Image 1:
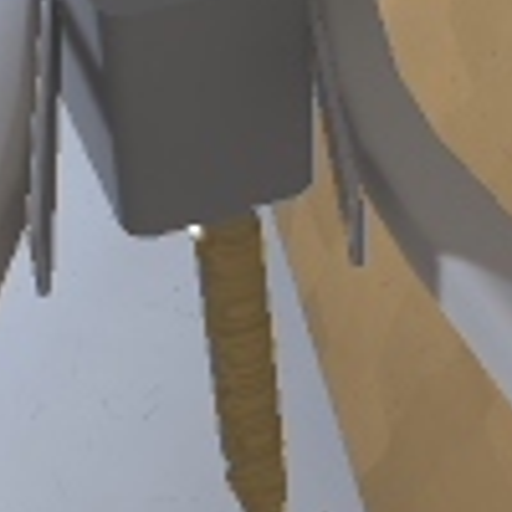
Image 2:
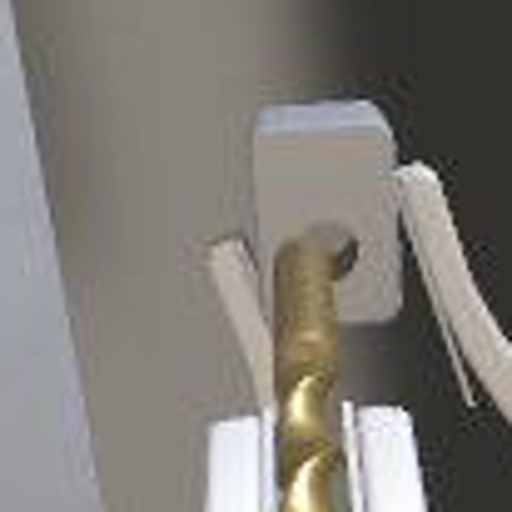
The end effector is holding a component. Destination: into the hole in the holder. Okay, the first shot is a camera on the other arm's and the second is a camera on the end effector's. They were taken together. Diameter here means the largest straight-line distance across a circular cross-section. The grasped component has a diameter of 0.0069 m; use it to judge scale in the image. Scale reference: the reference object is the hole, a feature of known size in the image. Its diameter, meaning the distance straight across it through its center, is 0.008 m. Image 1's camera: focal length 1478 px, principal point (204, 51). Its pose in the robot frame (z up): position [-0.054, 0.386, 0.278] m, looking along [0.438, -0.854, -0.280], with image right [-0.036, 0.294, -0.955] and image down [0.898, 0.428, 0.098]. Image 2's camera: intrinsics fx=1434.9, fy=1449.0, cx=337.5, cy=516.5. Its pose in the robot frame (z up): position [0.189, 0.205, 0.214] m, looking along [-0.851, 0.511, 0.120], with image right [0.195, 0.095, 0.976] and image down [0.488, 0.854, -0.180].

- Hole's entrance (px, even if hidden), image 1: (190, 154)
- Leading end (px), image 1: (225, 219)
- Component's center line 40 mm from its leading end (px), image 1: (258, 499)
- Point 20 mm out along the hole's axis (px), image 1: (201, 299)
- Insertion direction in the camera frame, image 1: [-0.05, -0.79, -0.61]
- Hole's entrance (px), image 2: (327, 251)
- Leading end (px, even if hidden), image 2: (301, 264)
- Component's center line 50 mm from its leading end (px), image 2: (310, 442)
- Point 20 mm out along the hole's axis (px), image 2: (332, 284)
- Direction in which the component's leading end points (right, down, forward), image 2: [-0.04, -0.47, 0.88]
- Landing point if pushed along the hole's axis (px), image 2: (301, 248)
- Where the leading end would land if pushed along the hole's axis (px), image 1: (220, 140)
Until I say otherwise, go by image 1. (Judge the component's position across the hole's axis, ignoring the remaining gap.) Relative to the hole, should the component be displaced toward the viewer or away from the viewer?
Toward the viewer
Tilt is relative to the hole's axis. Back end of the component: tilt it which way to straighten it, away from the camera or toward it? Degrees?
Away from the camera, 7°
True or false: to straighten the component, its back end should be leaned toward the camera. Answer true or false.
false
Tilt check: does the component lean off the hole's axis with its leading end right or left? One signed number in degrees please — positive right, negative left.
-2
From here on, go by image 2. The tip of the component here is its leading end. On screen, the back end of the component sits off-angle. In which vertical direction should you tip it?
Up
